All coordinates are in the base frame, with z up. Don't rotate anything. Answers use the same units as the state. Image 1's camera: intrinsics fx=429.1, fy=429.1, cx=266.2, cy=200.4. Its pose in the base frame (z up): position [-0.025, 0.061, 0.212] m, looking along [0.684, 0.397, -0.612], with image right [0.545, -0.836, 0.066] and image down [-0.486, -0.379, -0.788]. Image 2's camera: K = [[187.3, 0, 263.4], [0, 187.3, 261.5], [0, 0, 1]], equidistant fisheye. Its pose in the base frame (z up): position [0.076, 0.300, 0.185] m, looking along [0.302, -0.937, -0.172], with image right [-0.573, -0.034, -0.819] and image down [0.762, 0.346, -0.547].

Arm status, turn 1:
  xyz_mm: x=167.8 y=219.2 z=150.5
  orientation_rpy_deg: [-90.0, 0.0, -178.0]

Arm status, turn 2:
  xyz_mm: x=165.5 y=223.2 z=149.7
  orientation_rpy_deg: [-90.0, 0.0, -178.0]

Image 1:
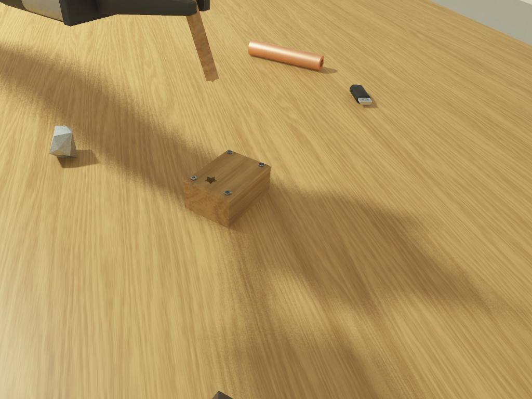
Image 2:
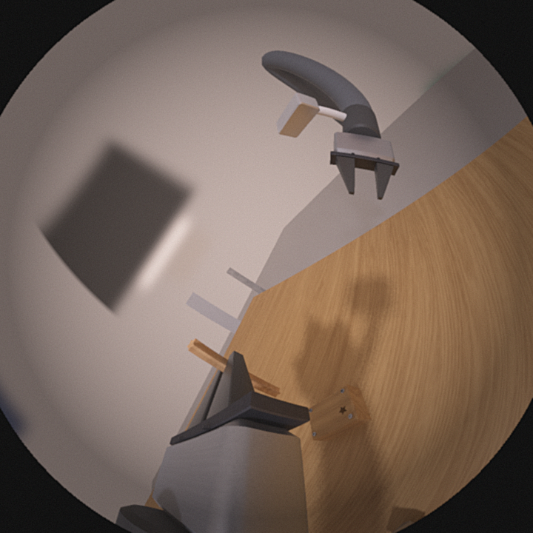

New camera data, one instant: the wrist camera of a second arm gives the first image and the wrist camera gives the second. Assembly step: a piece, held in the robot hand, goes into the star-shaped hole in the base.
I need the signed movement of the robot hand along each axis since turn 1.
x=-2.3 y=4.0 z=-0.8
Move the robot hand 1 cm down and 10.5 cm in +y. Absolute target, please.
x=165.5 y=328.2 z=139.7
